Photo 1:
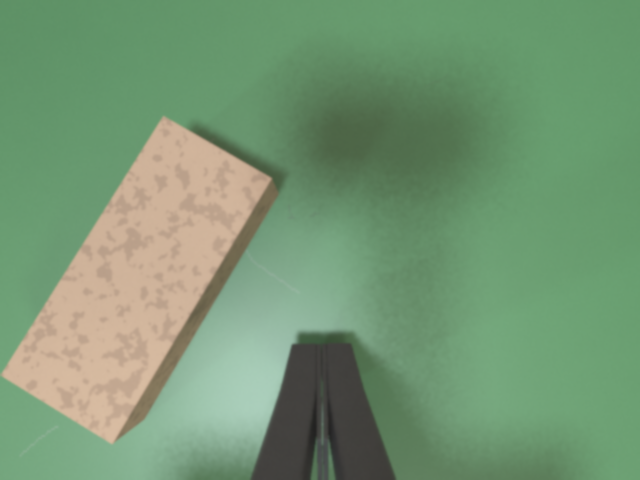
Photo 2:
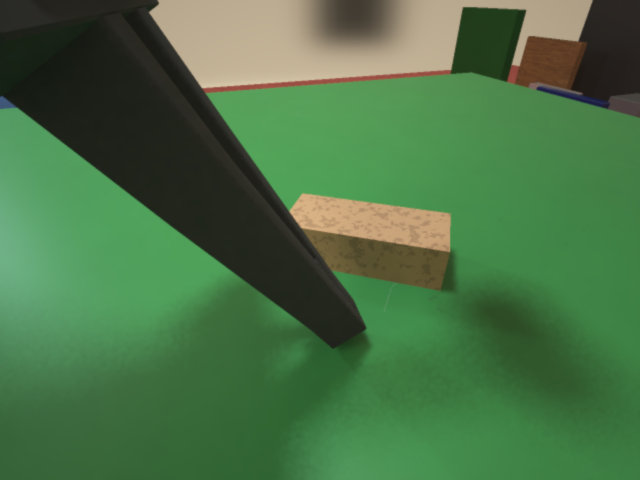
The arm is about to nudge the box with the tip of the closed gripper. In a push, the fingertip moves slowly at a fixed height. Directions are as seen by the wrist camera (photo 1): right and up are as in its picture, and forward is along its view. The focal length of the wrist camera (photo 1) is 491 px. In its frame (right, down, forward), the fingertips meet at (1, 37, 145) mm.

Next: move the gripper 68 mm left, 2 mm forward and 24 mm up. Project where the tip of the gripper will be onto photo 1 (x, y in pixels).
(94, 284)

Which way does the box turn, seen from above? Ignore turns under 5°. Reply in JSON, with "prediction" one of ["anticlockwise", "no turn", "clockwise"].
{"prediction": "clockwise"}
